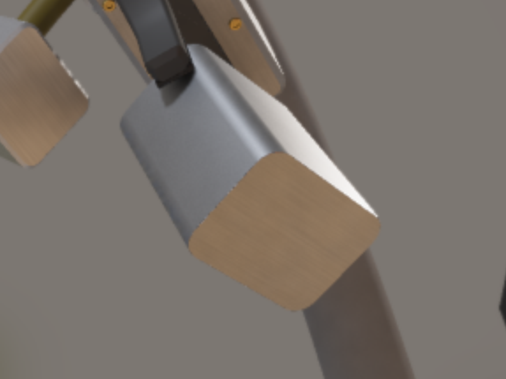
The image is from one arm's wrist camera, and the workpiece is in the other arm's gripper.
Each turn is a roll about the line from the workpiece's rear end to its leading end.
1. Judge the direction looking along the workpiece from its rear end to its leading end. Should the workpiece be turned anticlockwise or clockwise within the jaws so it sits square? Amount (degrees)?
Anticlockwise, 18°
